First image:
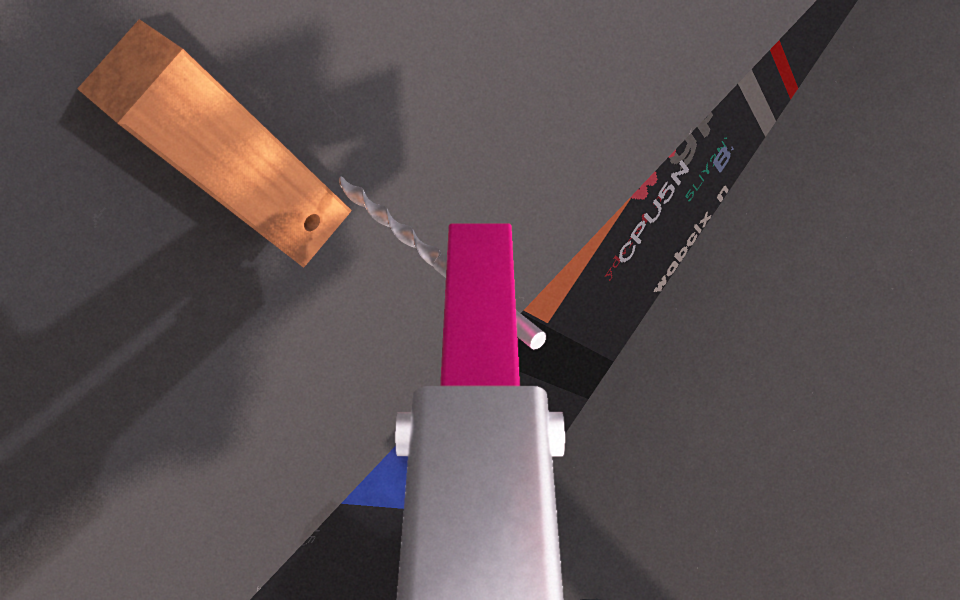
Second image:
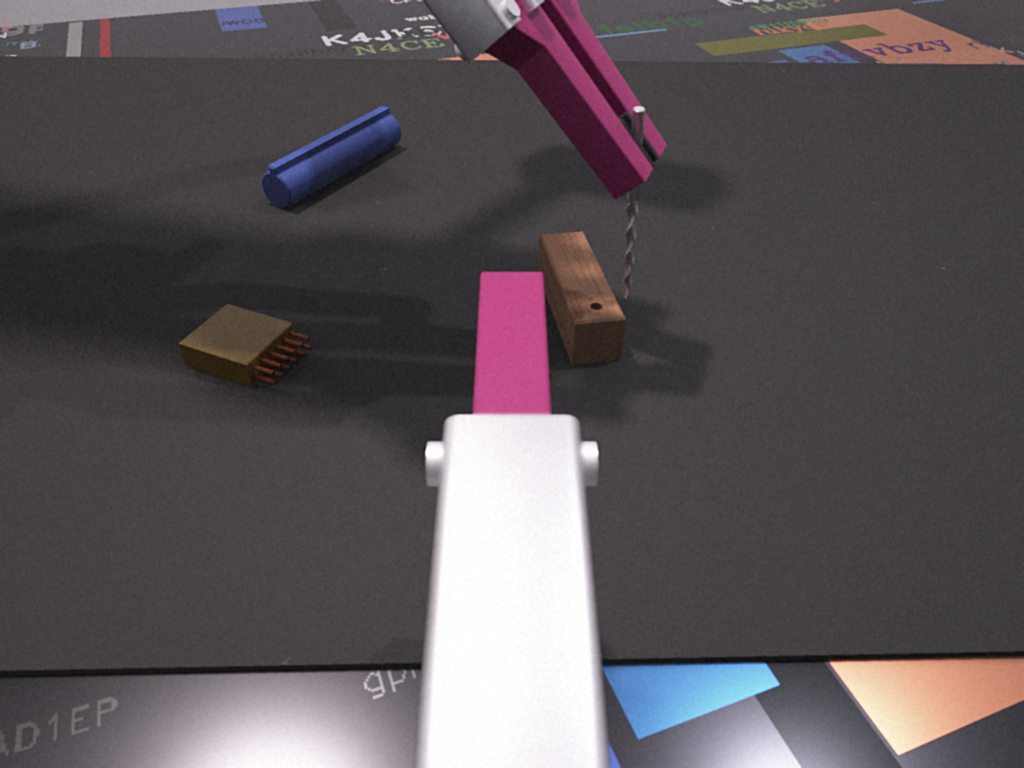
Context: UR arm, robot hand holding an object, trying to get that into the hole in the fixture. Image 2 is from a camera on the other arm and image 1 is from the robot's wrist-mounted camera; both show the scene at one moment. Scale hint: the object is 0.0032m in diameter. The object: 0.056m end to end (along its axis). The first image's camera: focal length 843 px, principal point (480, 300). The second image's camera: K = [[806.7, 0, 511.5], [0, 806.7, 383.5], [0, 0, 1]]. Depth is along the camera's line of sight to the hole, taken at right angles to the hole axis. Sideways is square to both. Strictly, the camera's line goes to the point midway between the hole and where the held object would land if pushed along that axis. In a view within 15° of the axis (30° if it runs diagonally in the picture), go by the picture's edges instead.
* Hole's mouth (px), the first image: (312, 222)
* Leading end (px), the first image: (342, 182)
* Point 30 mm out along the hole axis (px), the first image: (408, 297)
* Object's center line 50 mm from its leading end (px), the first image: (512, 319)
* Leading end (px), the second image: (626, 295)
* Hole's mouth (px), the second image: (596, 306)
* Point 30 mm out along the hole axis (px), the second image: (605, 215)
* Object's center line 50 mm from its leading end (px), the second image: (637, 133)
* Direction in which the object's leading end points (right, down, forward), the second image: [0.03, 0.77, 0.64]
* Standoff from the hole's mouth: 1.4 mm
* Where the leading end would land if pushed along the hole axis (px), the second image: (625, 299)
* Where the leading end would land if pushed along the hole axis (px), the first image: (338, 179)
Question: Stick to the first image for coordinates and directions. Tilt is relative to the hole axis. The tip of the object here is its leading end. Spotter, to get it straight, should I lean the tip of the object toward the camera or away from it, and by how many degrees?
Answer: Toward the camera, 2°
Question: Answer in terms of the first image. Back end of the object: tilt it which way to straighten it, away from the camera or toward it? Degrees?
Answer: Away from the camera, 2°
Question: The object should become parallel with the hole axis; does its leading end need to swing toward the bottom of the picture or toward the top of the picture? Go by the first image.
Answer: Down
